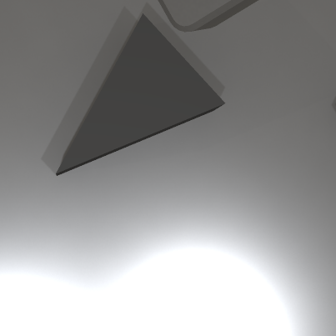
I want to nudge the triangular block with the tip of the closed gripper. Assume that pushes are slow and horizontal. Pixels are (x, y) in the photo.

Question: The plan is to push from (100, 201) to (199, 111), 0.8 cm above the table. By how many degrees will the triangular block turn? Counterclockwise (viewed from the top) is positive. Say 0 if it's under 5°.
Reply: 11
